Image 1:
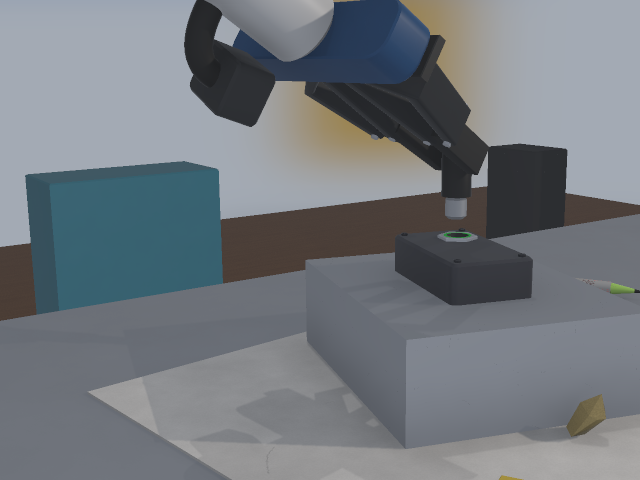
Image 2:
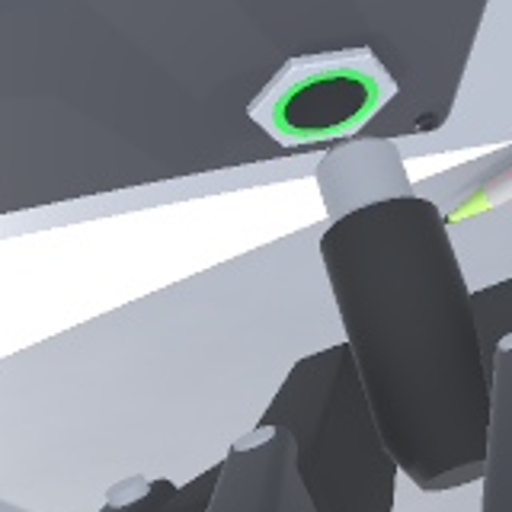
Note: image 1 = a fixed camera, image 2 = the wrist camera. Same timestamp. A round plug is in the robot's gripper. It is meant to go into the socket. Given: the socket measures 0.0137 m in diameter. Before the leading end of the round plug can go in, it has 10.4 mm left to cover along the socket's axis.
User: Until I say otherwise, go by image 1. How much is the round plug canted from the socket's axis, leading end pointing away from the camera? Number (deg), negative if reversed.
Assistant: 0

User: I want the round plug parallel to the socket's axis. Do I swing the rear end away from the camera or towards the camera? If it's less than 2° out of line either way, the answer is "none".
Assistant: none

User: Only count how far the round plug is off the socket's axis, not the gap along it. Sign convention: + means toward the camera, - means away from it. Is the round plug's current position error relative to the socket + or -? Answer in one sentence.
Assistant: The error is -.

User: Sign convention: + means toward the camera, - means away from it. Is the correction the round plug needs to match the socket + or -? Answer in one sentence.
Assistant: The correction is +.

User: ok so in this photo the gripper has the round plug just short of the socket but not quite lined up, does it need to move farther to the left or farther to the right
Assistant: farther to the right

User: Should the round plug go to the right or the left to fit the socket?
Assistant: It should go to the right.
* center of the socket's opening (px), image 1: (457, 235)
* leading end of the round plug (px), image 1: (455, 218)
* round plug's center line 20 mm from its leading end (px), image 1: (456, 186)
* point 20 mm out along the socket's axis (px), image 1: (458, 203)
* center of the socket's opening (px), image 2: (325, 104)
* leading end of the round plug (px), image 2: (353, 153)
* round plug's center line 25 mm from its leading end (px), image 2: (402, 297)
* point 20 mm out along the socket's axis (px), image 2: (361, 210)
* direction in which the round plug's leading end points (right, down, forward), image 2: [-0.31, -0.89, 0.34]
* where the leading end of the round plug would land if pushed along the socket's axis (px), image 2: (335, 99)
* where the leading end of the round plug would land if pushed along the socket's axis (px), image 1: (455, 234)
